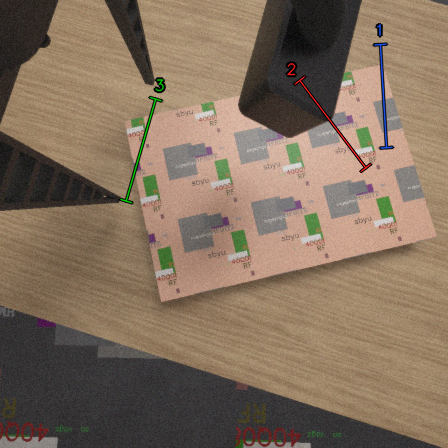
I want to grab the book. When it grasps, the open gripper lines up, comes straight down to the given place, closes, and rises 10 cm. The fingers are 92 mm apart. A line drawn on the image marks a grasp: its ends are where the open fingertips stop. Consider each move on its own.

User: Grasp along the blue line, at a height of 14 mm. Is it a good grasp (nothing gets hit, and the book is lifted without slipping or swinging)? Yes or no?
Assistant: No

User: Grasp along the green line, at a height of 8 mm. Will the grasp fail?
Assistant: Yes.

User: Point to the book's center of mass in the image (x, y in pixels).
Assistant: (274, 181)
